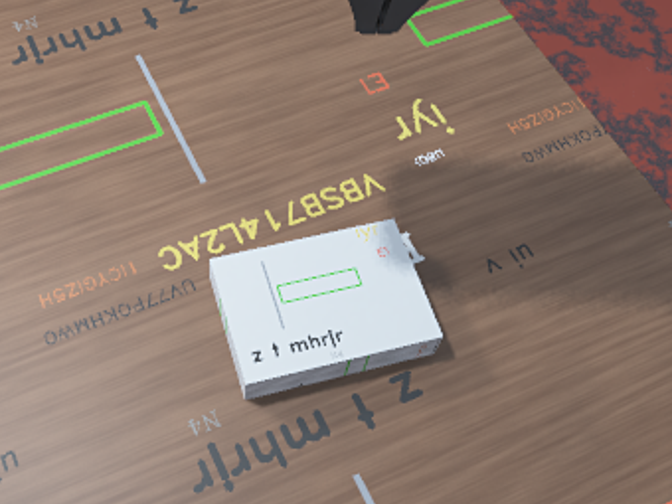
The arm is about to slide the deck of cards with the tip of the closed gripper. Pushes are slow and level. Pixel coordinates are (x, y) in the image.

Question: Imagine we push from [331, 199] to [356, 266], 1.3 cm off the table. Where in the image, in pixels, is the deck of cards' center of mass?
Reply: [321, 306]

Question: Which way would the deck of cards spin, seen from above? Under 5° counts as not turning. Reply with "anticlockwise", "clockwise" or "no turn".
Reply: clockwise
